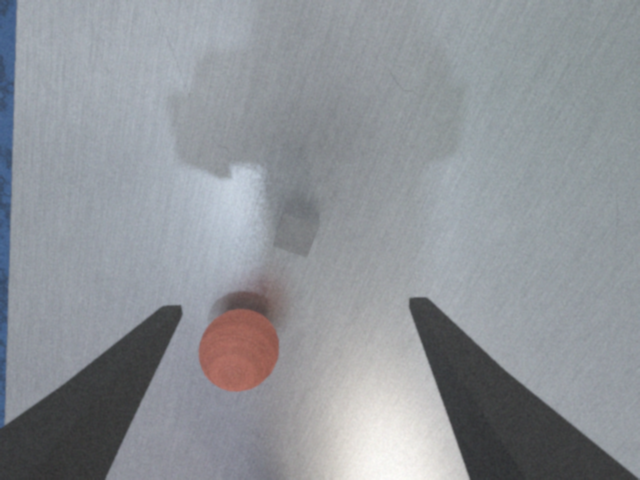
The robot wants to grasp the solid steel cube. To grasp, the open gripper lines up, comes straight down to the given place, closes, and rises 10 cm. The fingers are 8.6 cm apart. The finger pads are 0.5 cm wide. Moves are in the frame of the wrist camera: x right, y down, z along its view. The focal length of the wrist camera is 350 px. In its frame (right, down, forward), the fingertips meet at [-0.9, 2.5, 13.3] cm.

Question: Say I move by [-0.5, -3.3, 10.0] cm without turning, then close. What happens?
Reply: It's held firmly, and lifts cleanly.

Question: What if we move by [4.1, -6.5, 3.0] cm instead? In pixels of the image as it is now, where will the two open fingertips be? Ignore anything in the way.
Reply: [295, 155] and [480, 149]

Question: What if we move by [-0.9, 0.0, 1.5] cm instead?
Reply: [175, 302] and [379, 295]

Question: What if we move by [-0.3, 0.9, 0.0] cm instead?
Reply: [174, 333] and [400, 326]

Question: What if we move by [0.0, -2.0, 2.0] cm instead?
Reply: [200, 253] and [397, 247]

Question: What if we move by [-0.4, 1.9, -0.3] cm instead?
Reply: [169, 362] and [400, 355]

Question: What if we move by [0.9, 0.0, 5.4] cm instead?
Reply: [238, 289] and [399, 283]

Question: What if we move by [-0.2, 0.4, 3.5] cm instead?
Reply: [207, 303] and [386, 297]

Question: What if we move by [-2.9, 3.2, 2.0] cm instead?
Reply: [134, 372] and [331, 365]
